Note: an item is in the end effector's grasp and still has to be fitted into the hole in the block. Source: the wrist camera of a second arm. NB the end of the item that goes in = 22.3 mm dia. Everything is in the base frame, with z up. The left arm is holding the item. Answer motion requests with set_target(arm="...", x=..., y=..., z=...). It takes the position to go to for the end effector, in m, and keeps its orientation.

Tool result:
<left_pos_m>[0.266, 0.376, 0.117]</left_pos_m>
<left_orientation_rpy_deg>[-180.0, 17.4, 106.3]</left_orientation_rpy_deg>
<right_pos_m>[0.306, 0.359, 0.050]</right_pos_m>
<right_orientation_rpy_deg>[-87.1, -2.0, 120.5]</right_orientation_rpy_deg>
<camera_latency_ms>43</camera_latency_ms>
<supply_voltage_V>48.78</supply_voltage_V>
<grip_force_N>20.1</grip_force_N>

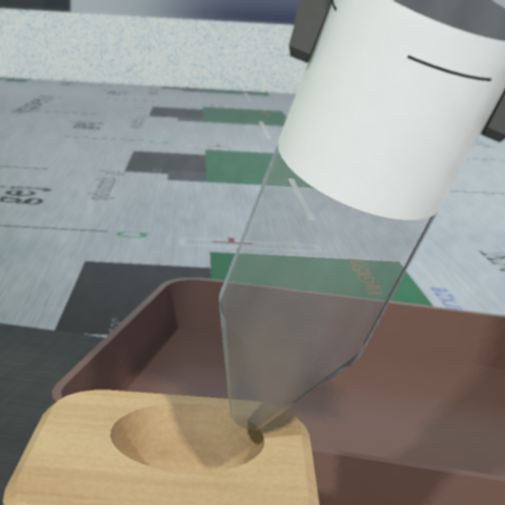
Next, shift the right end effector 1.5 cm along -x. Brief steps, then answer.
Now at [0.306, 0.359, 0.050]
Move by [-0.015, 0.000, 0.000]
x: 0.306 - 0.015 = 0.291
y: 0.359 + 0.000 = 0.359
z: 0.050 + 0.000 = 0.050
Answer: set_target(arm="right", x=0.291, y=0.359, z=0.050)

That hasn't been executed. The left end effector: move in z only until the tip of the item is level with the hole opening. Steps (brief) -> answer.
Now at [0.266, 0.376, 0.117]
Move by [0.000, 0.000, -0.004]
x: 0.266 + 0.000 = 0.266
y: 0.376 + 0.000 = 0.376
z: 0.117 - 0.004 = 0.113
Answer: set_target(arm="left", x=0.266, y=0.376, z=0.113)

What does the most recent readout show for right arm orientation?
[-87.1, -2.0, 120.5]
